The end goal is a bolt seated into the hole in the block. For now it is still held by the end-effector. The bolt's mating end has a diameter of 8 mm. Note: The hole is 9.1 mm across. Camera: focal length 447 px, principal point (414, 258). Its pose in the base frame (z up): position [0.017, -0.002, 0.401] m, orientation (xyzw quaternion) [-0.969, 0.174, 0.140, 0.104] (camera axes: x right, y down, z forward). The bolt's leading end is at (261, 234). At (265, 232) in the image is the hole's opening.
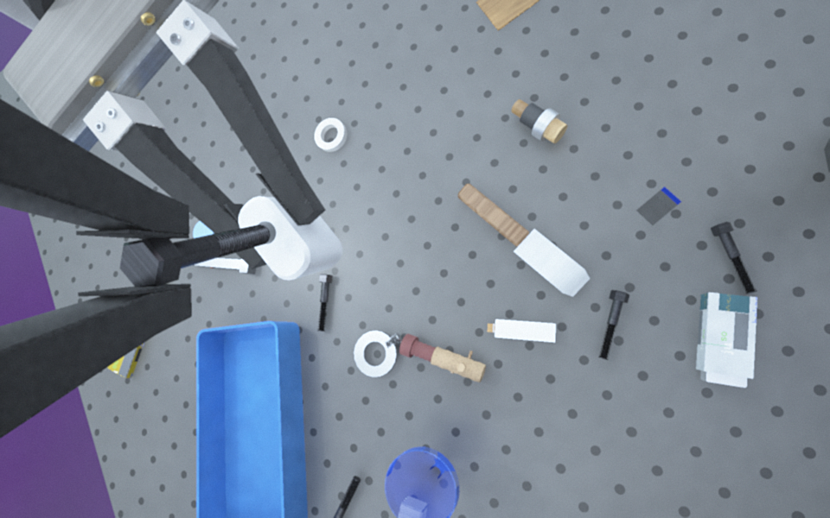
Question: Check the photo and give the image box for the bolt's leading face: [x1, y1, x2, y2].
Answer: [252, 224, 270, 244]
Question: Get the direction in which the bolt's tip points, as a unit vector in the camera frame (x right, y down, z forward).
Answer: [0.23, -0.19, 0.95]
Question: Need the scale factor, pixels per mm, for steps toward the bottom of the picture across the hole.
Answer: 2.6
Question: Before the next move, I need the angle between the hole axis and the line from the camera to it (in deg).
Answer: 31 deg
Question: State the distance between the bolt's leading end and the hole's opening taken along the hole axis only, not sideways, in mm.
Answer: 6 mm
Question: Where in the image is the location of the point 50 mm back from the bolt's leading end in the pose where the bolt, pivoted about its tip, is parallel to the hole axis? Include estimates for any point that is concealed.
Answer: (158, 242)
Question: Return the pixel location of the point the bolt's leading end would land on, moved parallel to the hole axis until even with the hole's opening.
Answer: (270, 233)
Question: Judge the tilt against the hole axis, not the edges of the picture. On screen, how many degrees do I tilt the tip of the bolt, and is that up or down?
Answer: 6°, down
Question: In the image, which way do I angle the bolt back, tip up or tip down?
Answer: Tip down
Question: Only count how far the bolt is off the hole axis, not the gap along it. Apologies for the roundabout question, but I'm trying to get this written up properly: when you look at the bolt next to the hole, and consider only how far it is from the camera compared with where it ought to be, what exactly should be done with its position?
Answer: Move it farther from the camera
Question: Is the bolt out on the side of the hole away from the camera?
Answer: No
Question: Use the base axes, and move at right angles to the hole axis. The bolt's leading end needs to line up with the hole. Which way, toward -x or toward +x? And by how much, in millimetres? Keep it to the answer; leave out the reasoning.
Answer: -x, 2 mm
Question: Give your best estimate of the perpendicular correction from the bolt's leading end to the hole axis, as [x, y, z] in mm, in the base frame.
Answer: [-1.7, 1.1, 0.3]
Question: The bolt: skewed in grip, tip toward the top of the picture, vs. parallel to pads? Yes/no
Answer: Yes
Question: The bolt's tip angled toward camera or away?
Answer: toward
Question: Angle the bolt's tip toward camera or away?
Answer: away
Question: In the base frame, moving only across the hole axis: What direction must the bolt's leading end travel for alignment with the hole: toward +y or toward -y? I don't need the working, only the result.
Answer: +y
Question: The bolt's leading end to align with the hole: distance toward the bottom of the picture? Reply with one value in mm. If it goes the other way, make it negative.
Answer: -1
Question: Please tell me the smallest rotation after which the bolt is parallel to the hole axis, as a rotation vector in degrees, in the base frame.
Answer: [-5, 3, 1]
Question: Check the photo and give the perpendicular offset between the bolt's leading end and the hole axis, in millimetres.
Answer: 2 mm
